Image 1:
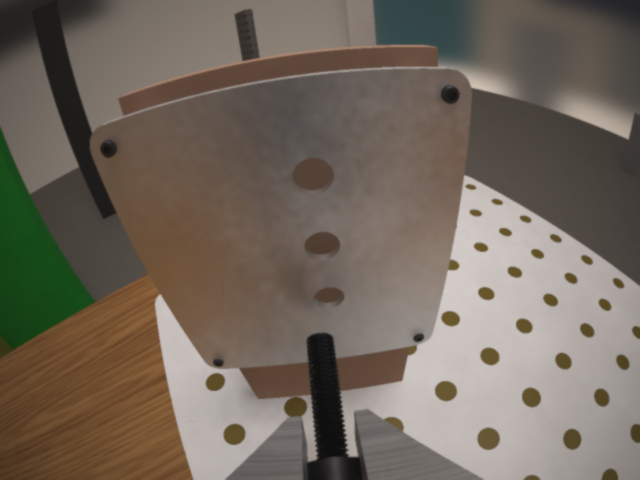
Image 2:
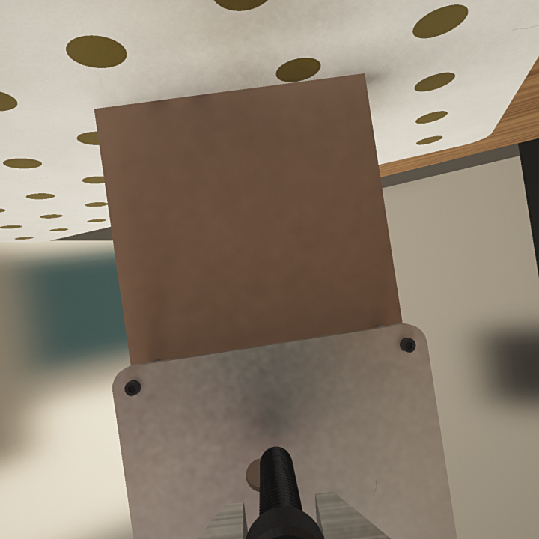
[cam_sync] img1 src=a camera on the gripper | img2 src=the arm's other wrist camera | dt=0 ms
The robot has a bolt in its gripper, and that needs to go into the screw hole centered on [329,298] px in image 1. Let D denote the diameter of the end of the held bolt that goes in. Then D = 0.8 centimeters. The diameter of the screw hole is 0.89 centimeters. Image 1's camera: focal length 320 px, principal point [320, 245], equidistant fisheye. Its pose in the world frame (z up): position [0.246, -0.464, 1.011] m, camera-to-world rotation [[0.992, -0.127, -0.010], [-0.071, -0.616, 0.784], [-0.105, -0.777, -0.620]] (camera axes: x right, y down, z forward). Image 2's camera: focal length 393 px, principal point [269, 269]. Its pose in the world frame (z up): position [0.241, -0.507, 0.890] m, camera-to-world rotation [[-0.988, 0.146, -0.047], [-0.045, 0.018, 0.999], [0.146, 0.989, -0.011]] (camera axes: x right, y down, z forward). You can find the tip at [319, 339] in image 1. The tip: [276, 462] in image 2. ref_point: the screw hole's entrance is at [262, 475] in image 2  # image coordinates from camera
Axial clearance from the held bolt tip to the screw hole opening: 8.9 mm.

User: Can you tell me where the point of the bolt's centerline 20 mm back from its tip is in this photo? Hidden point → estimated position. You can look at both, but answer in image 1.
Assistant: [327, 405]

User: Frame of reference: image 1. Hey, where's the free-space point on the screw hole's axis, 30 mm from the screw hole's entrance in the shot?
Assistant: [342, 393]

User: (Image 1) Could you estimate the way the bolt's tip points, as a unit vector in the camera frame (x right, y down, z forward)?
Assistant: [-0.09, -0.68, 0.72]

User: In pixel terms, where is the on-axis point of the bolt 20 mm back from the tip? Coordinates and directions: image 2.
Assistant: [279, 502]

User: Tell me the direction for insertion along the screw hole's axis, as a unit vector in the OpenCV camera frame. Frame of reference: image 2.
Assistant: [-0.03, 0.02, 1.00]

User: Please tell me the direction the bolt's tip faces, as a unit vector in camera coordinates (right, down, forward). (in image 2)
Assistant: [-0.02, 0.11, 0.99]

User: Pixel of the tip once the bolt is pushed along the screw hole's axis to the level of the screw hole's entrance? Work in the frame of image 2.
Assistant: [274, 446]

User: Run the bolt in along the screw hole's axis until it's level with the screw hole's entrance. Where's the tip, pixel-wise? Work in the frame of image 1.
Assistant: [317, 315]

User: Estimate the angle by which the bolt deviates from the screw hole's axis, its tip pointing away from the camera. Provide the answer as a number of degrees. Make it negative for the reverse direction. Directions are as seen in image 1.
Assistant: -5

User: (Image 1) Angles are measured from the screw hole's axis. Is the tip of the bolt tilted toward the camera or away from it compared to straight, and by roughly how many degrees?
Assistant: Toward the camera, 5°

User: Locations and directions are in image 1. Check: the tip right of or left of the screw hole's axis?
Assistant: Left

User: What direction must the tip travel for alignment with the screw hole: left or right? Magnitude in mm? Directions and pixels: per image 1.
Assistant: 4.0 mm right

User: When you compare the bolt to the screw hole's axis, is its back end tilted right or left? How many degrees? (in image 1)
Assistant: 0°

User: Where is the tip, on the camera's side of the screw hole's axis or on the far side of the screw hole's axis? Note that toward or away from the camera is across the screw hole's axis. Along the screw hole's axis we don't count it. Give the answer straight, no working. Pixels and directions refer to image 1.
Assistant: Far side

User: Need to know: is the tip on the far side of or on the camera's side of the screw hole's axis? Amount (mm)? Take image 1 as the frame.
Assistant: 7.0 mm to the far side

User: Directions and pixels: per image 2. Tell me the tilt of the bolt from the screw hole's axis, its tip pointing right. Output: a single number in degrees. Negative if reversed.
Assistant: 0
